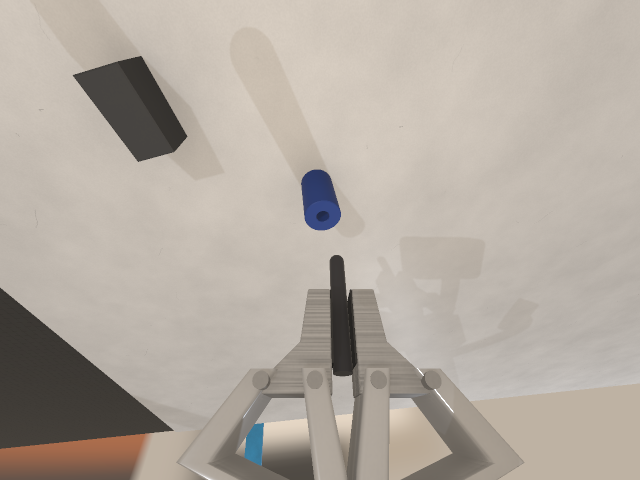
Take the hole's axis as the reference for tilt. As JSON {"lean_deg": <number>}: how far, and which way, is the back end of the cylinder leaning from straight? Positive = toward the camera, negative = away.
{"lean_deg": -6}

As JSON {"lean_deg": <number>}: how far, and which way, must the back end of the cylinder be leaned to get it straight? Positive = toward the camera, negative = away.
{"lean_deg": 6}

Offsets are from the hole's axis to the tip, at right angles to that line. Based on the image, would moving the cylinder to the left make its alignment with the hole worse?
No

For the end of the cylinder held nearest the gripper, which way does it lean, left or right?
left

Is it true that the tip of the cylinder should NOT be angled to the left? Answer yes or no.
no
